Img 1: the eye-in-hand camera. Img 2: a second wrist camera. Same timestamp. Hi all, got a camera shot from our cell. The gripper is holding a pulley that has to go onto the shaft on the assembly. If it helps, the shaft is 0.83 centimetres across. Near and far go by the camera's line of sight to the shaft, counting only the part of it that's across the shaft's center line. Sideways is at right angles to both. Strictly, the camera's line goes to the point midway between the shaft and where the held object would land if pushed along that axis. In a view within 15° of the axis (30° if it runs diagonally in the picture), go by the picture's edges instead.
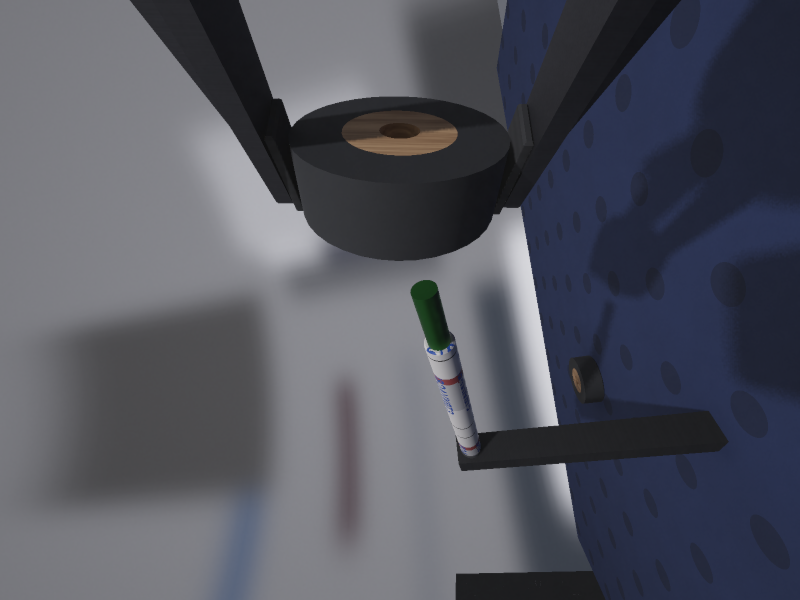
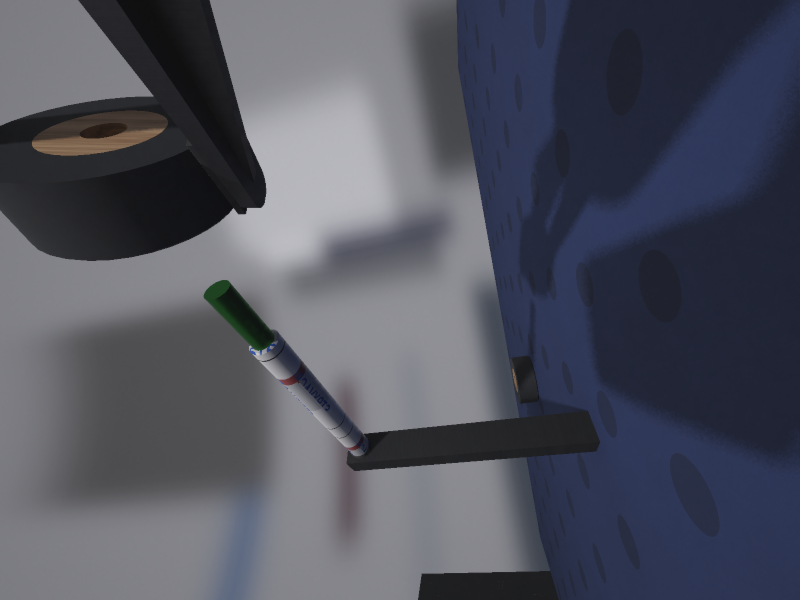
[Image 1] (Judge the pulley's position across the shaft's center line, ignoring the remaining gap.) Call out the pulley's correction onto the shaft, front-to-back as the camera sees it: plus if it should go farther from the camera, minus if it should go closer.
-2.3 mm
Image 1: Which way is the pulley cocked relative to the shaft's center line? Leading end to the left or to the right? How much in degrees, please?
left, 16°
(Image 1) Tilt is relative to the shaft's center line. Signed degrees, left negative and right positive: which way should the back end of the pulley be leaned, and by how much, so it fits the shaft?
-16°
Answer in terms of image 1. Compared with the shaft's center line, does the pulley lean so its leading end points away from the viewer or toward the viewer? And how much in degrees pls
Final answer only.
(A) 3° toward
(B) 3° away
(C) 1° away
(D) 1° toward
B
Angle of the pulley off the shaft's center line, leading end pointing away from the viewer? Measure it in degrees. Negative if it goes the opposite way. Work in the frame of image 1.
3
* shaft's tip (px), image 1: [423, 289]
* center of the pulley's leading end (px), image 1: [398, 203]
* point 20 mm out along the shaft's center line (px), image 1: [407, 235]
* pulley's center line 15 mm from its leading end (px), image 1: [399, 139]
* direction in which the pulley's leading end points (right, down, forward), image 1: [-0.02, 0.69, 0.72]
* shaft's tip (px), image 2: [216, 289]
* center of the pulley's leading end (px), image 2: [146, 203]
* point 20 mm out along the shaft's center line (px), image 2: [167, 235]
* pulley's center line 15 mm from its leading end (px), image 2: [109, 139]
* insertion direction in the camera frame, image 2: [0.25, 0.67, 0.70]
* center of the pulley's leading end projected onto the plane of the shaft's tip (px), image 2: [218, 284]
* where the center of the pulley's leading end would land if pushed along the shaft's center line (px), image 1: [422, 284]
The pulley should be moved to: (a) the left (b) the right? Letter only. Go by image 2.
a
